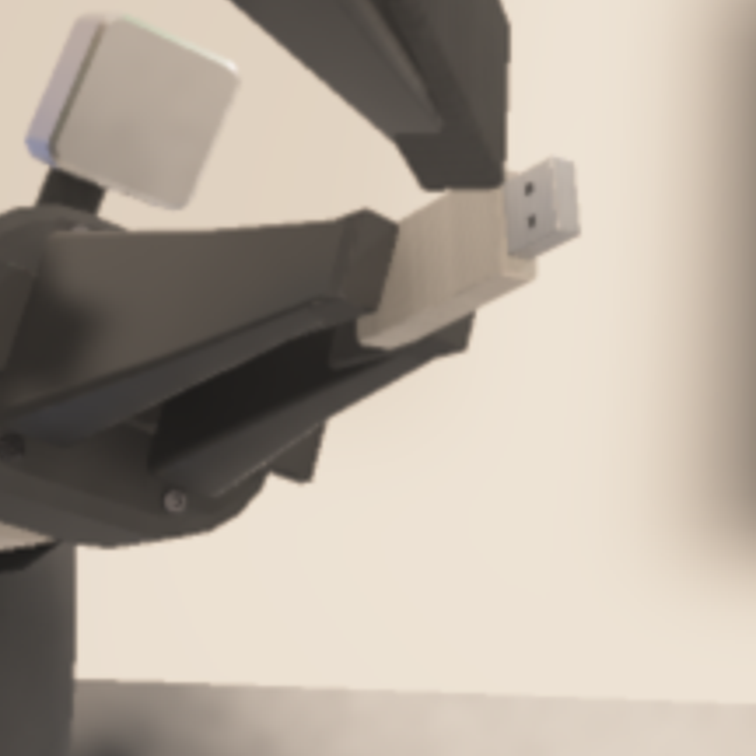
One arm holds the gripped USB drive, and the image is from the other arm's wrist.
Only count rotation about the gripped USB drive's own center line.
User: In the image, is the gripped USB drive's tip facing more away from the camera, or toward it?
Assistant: toward
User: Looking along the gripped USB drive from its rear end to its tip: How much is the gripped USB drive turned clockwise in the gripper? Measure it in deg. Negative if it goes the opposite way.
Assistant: 13
